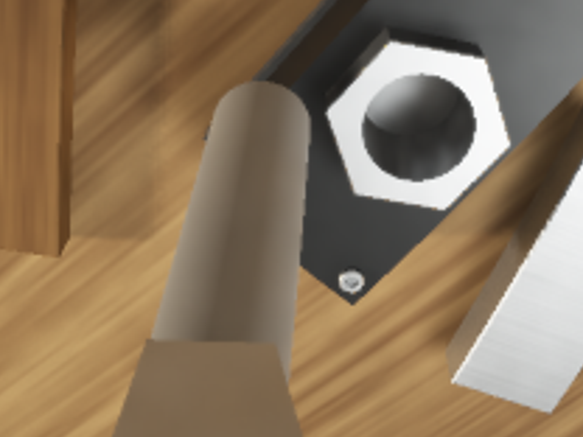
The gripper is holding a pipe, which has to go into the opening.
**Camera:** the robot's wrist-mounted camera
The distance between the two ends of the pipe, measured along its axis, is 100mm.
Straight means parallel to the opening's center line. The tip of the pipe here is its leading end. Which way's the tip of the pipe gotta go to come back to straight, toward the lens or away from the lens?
Away
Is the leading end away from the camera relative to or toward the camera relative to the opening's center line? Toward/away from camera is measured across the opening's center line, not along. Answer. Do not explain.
toward
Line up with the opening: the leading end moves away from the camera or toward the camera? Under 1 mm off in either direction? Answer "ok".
away
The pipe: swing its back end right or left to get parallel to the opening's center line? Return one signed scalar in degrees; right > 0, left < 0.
2
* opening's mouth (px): (419, 128)
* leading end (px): (261, 125)
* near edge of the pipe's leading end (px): (257, 81)
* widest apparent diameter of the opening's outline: 115 px
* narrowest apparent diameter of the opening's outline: 107 px
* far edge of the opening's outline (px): (420, 181)
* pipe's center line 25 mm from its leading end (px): (250, 188)
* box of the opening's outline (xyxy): [361, 73, 476, 181]
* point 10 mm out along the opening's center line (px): (424, 147)
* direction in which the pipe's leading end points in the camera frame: [0.12, -0.40, 0.91]
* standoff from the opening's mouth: 1.5 mm
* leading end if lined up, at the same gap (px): (420, 131)
